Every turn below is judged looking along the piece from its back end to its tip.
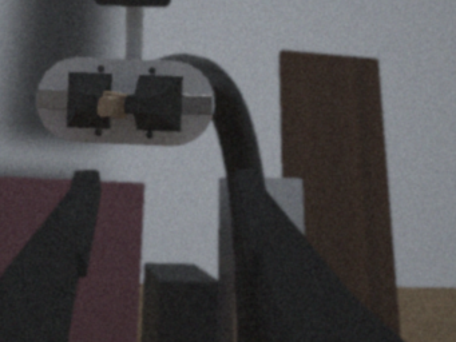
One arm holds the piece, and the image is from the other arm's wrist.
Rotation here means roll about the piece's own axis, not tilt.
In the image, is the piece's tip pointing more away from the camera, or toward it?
toward
